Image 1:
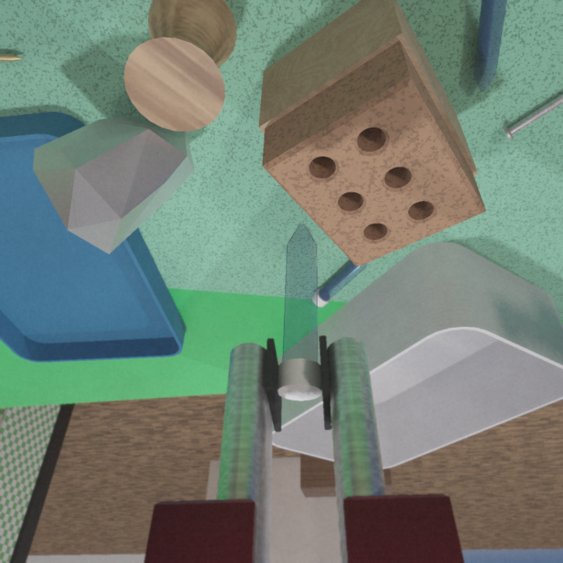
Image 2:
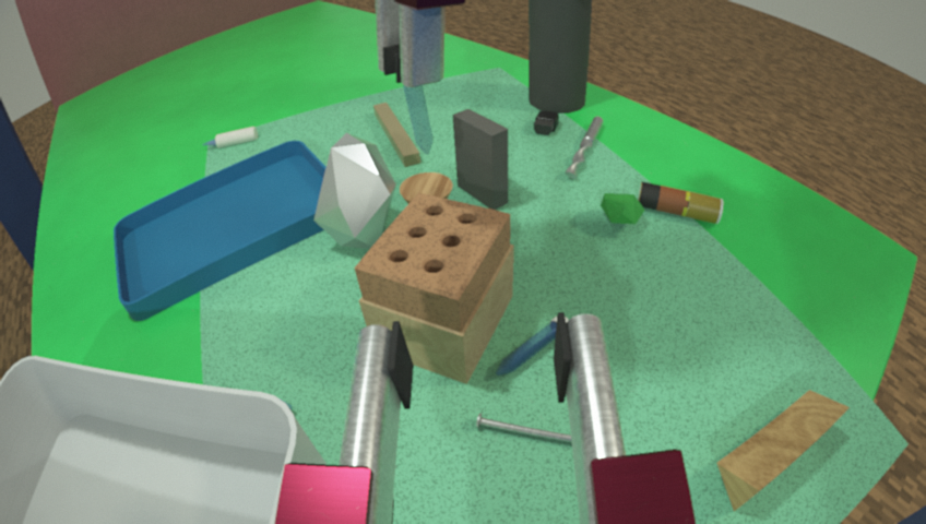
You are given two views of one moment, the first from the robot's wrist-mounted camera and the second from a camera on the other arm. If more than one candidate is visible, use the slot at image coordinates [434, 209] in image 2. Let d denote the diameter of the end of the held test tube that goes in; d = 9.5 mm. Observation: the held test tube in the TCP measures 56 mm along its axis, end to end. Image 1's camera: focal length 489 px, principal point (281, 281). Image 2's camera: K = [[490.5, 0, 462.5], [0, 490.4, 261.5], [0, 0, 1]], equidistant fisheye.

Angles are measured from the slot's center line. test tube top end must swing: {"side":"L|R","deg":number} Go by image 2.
{"side":"R","deg":5.1}
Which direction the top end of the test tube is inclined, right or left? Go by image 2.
It is inclined to the left.
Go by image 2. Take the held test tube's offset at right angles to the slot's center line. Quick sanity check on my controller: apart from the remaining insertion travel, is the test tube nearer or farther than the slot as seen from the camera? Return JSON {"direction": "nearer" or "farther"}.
{"direction": "farther"}
